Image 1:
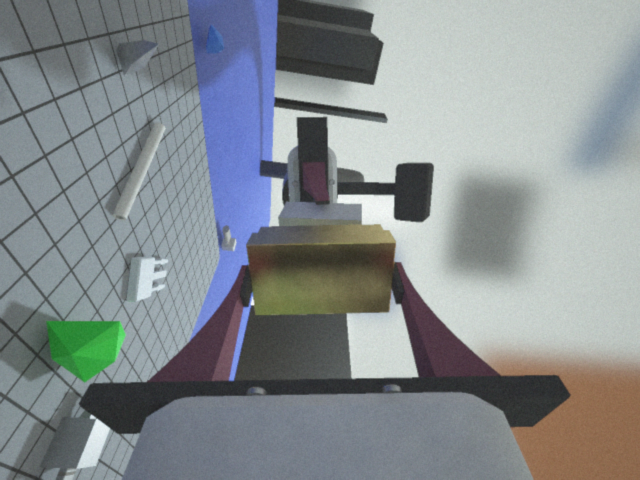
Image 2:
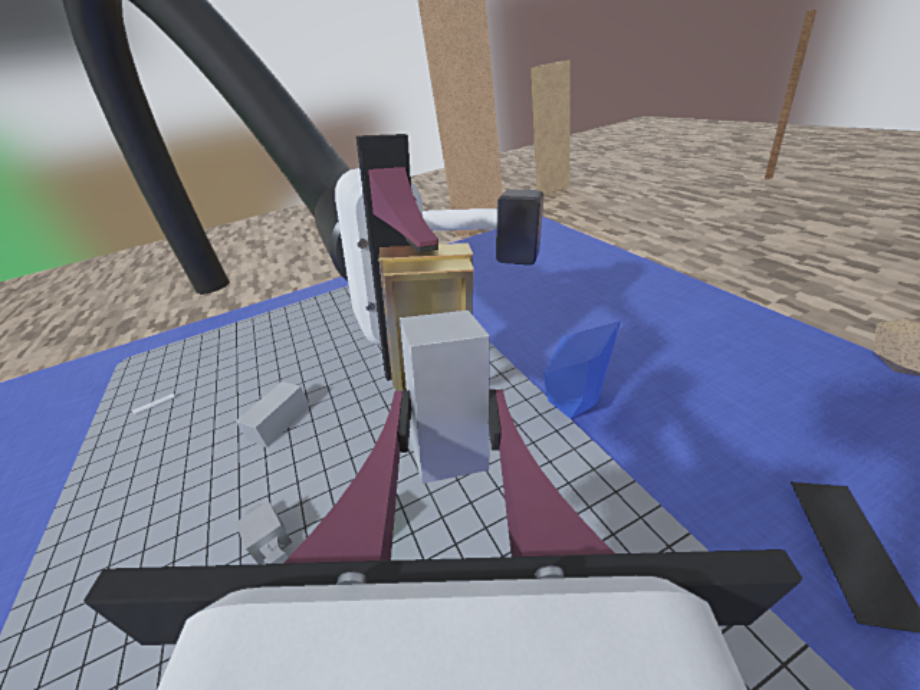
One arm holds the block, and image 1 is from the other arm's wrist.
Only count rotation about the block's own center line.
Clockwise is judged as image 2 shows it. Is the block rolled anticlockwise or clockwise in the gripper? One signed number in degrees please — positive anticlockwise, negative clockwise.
2
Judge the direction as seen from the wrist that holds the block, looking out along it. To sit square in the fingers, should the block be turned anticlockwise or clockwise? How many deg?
Clockwise, 2 degrees
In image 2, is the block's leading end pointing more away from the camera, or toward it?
Away
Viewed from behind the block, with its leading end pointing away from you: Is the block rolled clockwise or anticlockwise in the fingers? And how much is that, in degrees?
Anticlockwise, 2 degrees
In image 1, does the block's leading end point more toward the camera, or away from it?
Toward
